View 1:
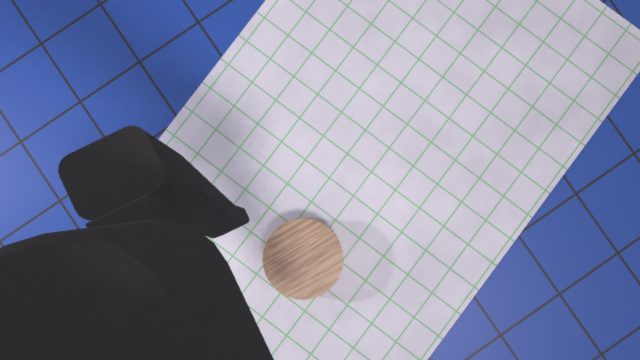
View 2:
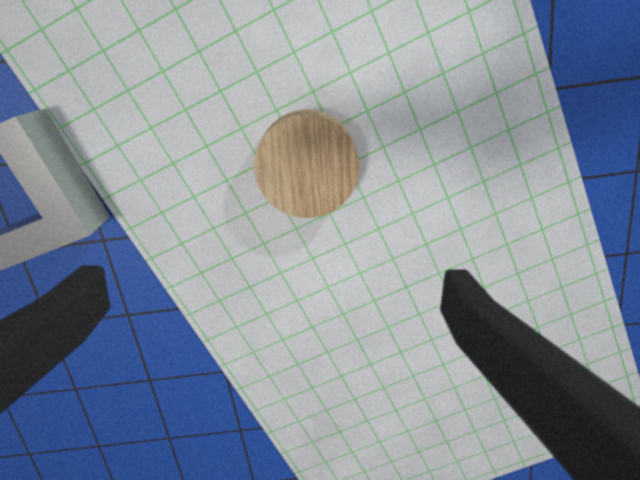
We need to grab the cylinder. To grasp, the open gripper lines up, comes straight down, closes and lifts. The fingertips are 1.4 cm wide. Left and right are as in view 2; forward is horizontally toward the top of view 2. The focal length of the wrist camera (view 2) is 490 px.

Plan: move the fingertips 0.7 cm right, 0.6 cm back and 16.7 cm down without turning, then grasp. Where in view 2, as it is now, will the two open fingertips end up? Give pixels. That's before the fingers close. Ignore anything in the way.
[230, 163] and [386, 165]

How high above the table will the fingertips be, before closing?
1.0 cm

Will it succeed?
Yes.

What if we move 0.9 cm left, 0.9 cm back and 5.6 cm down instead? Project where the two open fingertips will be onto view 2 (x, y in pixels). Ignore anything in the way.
[144, 240] and [383, 243]

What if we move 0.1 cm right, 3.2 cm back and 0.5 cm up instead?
[121, 393] and [437, 395]

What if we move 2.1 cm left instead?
[30, 289] and [366, 292]
